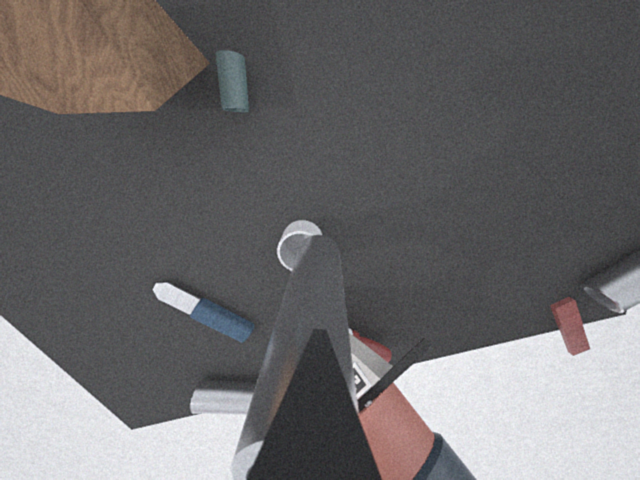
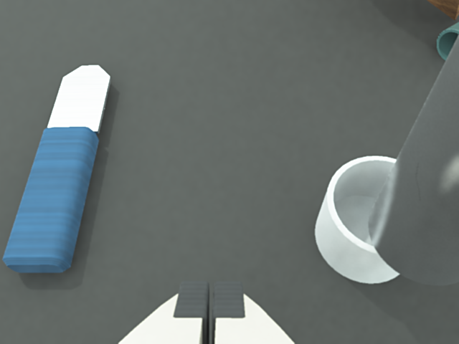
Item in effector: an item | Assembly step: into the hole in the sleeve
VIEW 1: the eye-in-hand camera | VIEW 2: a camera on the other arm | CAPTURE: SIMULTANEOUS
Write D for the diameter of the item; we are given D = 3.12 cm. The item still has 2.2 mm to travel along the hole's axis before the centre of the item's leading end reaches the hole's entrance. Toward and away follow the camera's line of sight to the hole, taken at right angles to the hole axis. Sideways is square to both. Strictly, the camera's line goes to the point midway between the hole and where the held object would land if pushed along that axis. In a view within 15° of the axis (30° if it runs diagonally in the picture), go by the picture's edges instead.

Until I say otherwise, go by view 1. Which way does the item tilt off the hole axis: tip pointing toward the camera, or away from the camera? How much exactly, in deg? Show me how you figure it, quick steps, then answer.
Tip at [318, 254]
50 mm back along its center line: [315, 293]
If it were straight, that would be at [318, 294]
The difference has a component of 0.7 px toward the camera
At about 1.55 px/mm, that's 0.7 / 1.55 = 0.5 mm
Its tail end leans asin(0.5 / 50) = 1° that way, so its tip points away from the camera
So: Away, 1°

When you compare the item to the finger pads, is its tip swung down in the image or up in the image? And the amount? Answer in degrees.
0°

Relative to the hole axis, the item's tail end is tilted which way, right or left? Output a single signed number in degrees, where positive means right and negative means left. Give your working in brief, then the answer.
Tip at [318, 254]
50 mm back along its center line: [315, 293]
If it were straight, that would be at [318, 294]
The difference has a component of 3.9 px left
At about 1.86 px/mm, that's 3.9 / 1.86 = 2.1 mm
Its tail end leans asin(2.1 / 50) = 2° that way, so its tip points right
So: -2

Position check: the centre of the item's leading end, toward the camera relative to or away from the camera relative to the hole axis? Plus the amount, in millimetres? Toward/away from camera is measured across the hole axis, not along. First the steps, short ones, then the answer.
View 1: tip at [318, 254], hole at [300, 252]
View 2: tip at [423, 232], hole at [384, 202]
Let g be the gap along the axis, d the offset away from view 1's camera, and s the offset to the right in view 1
s ≈ 13.9 mm
In view 1 it looks -1.5 mm out along the axis: 0.44 g + 0.89 d - 0.09 s = -1.5
In view 2 it looks -2.2 mm out along the axis: 0.54 g - 0.77 d - 0.32 s = -2.2
Solving: g = 2.2 mm, d = -1.4 mm
So: Toward, 1.4 mm
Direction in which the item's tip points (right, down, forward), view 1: [0.03, -0.37, 0.93]
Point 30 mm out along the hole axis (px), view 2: [420, 145]
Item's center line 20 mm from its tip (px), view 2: [451, 197]
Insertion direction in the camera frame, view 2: [0.04, 0.53, 0.85]
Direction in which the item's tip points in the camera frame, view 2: [0.05, 0.56, 0.82]
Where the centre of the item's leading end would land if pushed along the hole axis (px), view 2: [420, 235]
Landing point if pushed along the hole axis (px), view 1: [318, 252]
